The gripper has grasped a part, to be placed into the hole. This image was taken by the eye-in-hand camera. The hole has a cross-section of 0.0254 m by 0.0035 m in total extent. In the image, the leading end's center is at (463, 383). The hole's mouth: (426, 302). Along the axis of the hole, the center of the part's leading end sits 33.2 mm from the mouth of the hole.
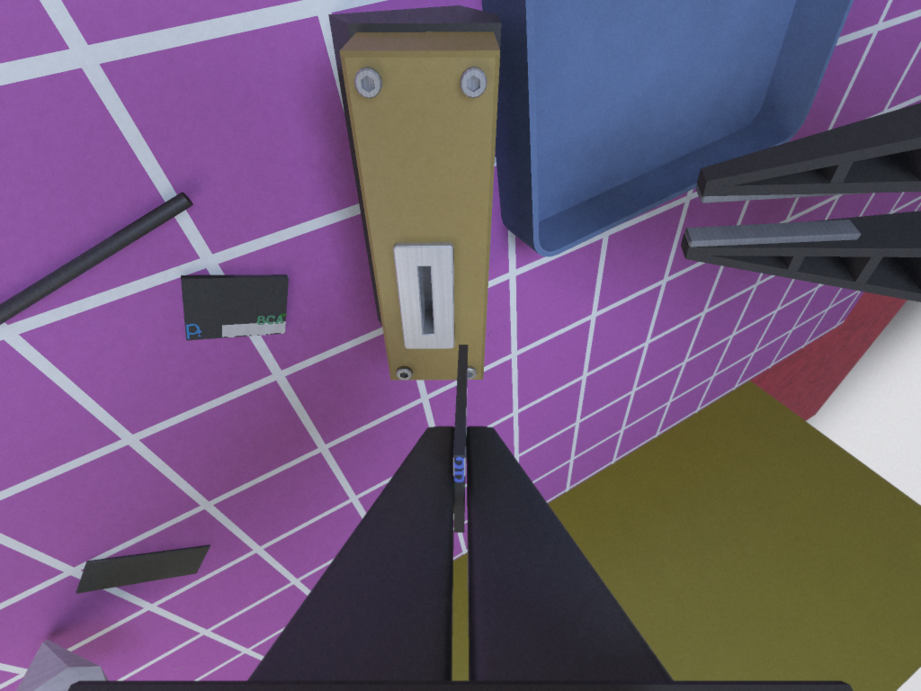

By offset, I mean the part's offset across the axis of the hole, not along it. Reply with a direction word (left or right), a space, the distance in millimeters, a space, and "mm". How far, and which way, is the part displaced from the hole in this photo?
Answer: right 10.5 mm

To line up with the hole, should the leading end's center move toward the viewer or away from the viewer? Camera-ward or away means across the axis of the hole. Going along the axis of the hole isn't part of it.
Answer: Away

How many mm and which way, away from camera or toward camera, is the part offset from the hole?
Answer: 1.4 mm toward the camera.

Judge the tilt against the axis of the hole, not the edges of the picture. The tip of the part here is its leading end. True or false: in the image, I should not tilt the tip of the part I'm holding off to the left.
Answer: False

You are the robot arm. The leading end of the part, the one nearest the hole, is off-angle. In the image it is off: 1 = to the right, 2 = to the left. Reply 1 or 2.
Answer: 1

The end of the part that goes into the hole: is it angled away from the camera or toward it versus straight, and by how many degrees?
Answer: Away from the camera, 6°

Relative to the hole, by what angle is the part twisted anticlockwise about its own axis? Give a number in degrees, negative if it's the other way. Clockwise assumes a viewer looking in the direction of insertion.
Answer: 0

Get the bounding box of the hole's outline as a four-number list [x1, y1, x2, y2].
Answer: [417, 266, 434, 334]

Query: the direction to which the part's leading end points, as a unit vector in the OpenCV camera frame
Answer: [0.03, -0.60, 0.80]

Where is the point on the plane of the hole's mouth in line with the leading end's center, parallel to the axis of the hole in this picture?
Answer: (461, 300)
